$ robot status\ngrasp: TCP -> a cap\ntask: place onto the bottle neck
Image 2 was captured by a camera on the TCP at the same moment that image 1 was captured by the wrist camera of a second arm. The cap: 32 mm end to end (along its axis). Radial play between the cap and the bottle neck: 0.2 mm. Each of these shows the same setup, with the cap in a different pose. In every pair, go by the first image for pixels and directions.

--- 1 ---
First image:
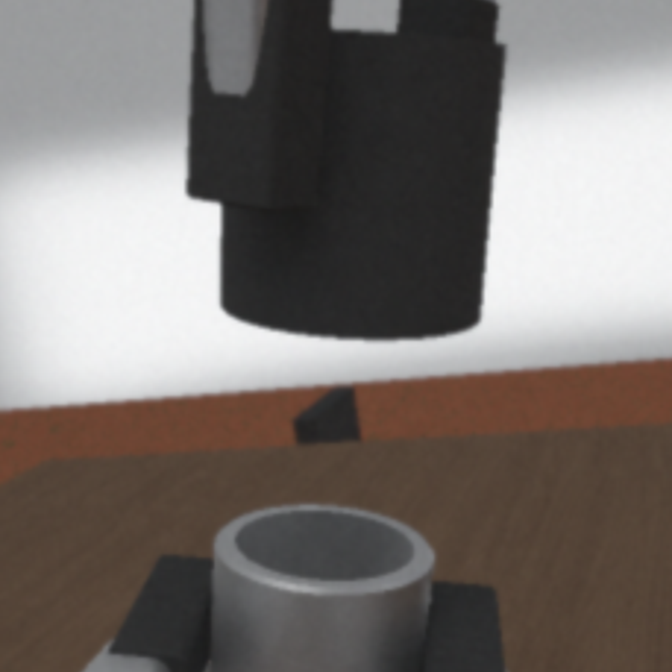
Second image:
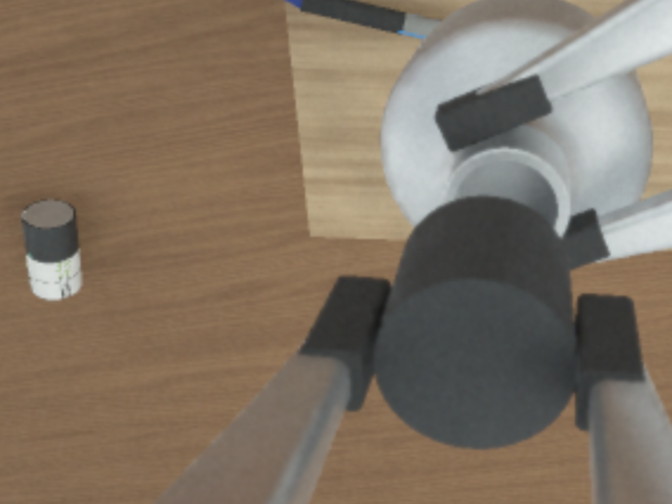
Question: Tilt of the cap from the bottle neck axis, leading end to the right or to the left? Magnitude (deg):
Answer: Right, 2°

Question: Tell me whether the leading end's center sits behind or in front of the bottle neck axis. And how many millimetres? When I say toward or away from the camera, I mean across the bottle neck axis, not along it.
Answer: Behind, 2 mm

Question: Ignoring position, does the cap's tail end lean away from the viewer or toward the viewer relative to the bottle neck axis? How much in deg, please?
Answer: Toward, 1°
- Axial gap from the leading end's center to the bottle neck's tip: 30 mm

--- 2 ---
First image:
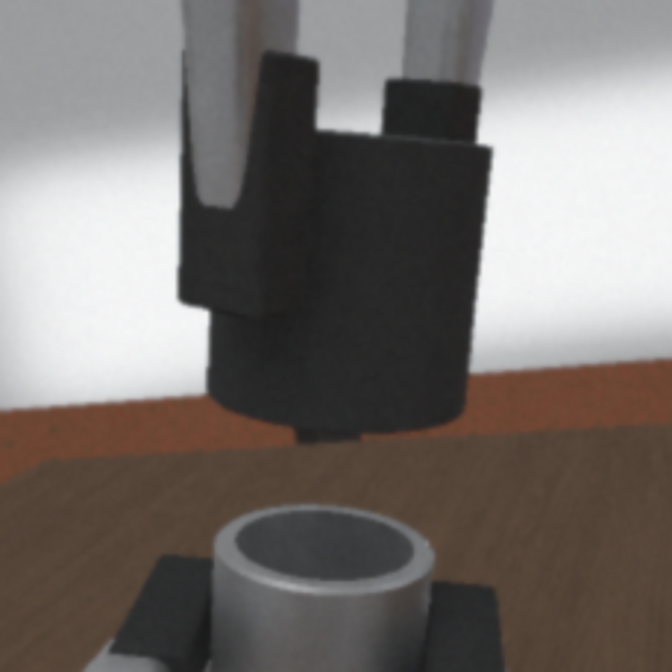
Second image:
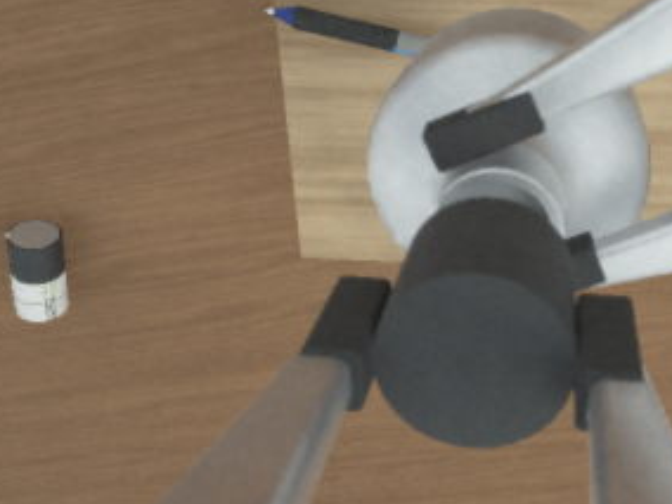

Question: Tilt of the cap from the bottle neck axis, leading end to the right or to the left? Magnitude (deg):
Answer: 0°

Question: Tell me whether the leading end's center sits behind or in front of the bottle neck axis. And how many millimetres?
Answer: 0 mm

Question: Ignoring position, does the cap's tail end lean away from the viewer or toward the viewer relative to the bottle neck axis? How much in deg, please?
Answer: 0°
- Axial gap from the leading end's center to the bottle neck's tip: 20 mm

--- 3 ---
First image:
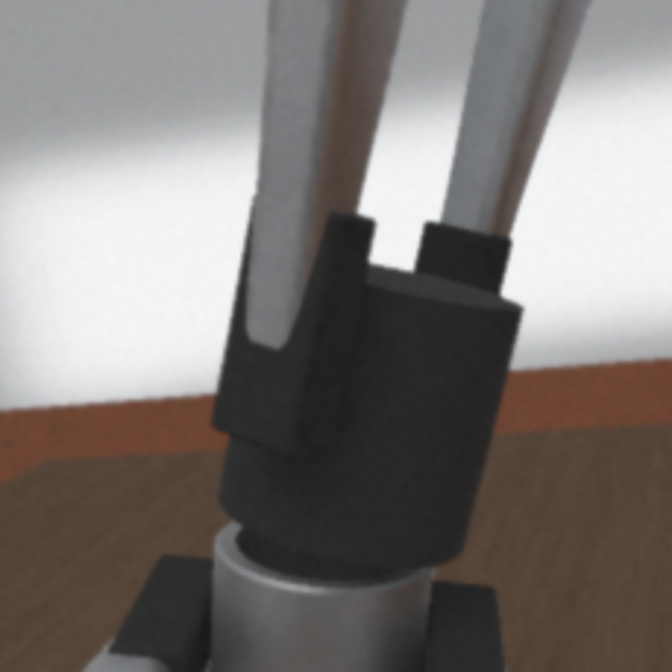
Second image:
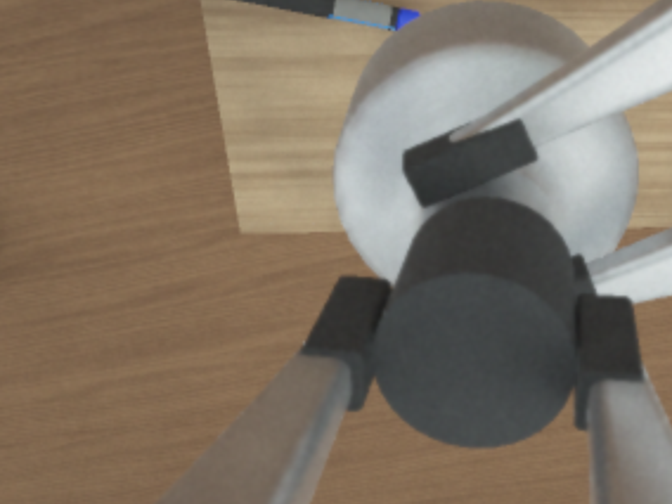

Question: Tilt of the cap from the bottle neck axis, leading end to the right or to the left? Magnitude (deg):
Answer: Left, 8°

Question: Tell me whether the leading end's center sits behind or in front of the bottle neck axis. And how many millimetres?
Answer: In front, 1 mm

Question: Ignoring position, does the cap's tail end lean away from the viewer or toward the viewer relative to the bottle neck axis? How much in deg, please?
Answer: Away, 3°
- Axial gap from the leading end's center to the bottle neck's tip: 4 mm

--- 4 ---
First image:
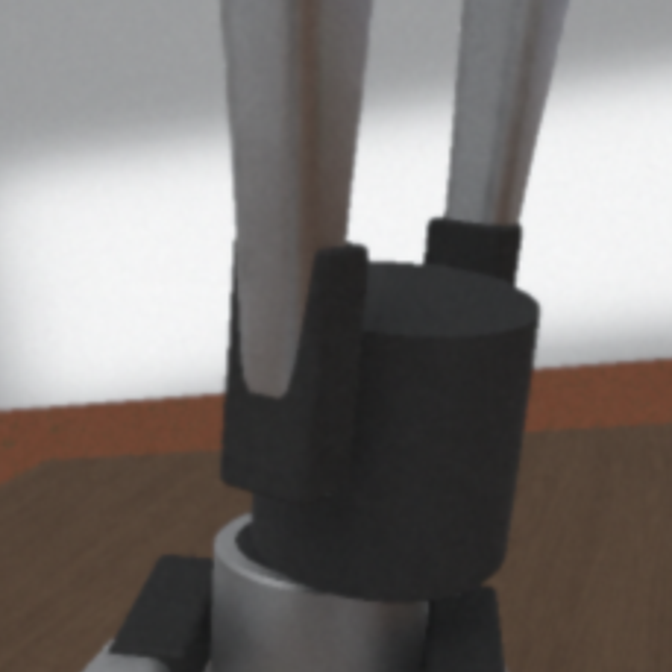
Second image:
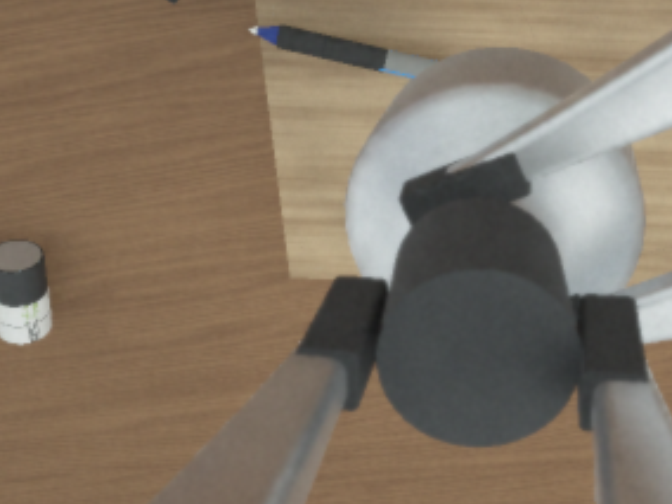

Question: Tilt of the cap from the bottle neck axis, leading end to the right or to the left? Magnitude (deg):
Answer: 0°

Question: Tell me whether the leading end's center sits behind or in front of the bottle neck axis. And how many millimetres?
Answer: In front, 4 mm

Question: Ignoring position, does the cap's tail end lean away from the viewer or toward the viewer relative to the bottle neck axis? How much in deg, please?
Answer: Toward, 6°
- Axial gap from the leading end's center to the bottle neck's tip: 3 mm

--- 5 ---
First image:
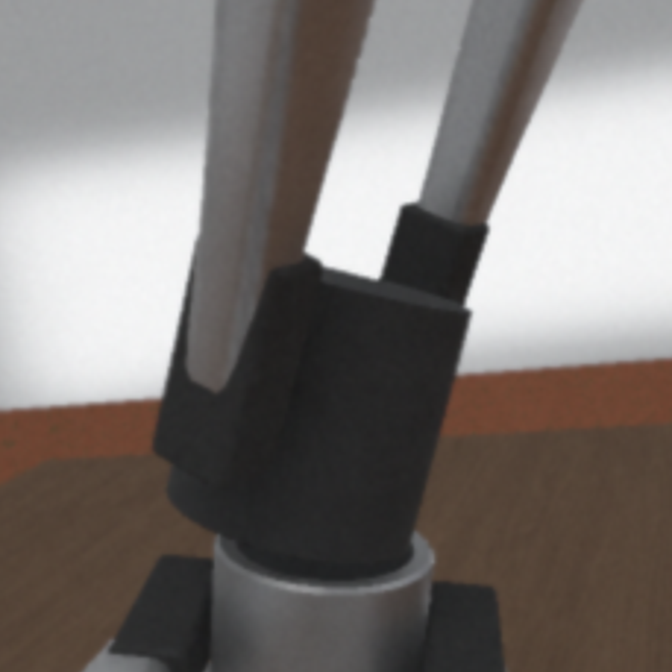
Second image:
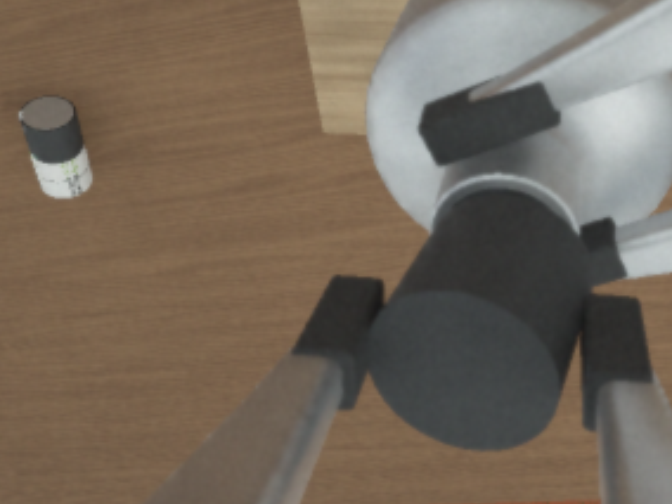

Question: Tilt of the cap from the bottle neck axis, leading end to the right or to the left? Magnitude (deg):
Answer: Left, 10°

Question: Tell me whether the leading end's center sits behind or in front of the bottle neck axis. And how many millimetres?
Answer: Behind, 1 mm

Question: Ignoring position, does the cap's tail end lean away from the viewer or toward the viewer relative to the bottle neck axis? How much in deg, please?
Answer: Away, 4°
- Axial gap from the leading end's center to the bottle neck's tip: 3 mm
